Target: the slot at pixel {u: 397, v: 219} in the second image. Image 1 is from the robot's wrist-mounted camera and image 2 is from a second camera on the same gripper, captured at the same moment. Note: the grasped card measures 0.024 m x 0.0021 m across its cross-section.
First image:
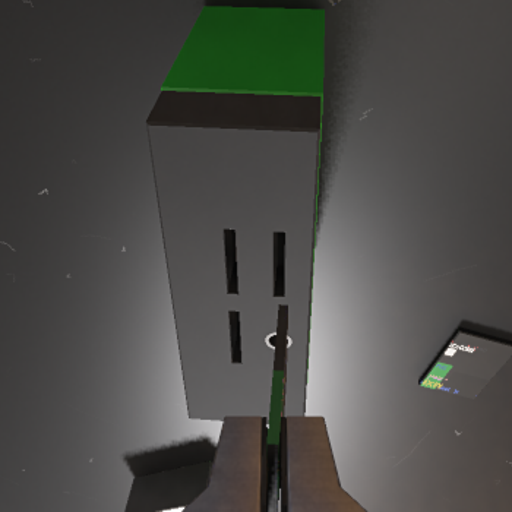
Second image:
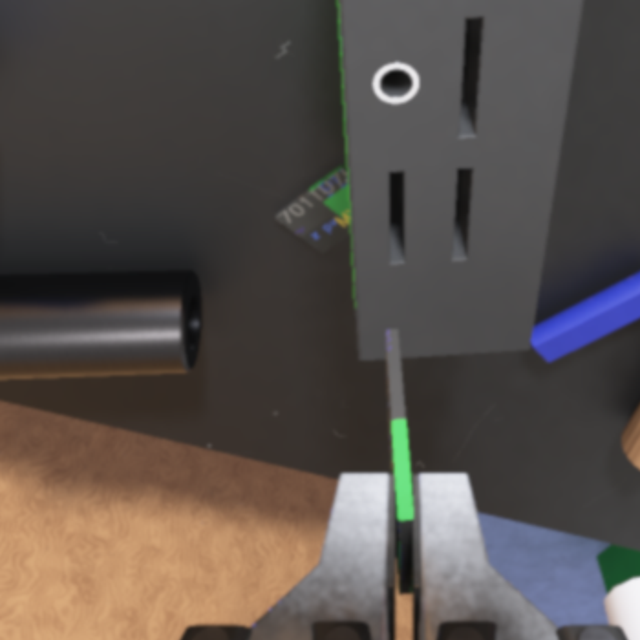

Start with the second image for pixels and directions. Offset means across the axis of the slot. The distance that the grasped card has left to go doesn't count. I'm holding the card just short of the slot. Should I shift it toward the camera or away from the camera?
I should shift it toward the camera.

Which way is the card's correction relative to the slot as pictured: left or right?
Right

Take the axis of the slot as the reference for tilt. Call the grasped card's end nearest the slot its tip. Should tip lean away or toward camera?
away

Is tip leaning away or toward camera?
toward
